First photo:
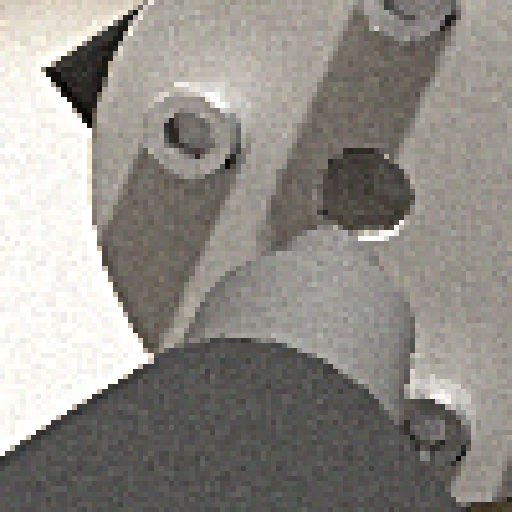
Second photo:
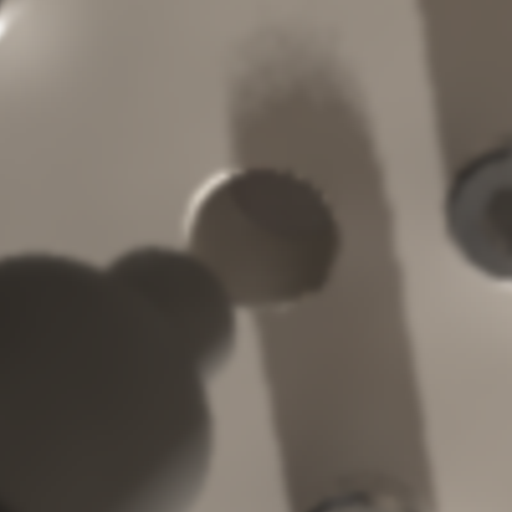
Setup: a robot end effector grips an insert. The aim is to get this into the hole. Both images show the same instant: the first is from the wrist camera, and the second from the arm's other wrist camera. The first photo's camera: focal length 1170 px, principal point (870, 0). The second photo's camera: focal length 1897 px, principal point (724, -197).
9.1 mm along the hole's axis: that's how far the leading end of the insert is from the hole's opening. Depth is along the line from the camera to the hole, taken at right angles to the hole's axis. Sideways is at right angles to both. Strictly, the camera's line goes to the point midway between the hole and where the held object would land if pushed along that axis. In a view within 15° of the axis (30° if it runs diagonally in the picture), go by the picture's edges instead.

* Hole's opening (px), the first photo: (364, 194)
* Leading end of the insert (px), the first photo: (328, 268)
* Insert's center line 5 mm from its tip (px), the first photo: (314, 313)
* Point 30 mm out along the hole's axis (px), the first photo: (114, 421)
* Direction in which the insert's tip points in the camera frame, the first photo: [-0.25, -0.34, 0.91]
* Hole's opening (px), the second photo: (262, 239)
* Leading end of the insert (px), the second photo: (168, 317)
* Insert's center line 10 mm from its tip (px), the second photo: (24, 441)
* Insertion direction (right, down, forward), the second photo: [-0.03, -0.20, 0.98]
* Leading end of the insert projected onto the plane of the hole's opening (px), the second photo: (220, 224)
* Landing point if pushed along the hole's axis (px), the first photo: (381, 215)
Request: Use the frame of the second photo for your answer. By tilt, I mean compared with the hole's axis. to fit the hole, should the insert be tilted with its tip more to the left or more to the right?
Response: left
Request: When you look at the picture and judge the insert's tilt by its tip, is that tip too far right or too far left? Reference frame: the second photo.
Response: The tip is too far right.
